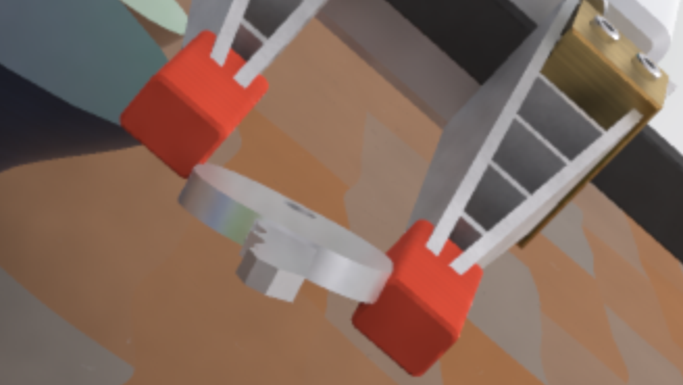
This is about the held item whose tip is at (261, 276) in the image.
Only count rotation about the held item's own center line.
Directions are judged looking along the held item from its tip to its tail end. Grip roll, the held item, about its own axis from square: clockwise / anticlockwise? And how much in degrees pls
anticlockwise, 14 deg

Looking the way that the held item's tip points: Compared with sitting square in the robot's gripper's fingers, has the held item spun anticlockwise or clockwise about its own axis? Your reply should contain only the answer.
clockwise

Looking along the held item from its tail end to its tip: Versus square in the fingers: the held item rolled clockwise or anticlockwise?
clockwise
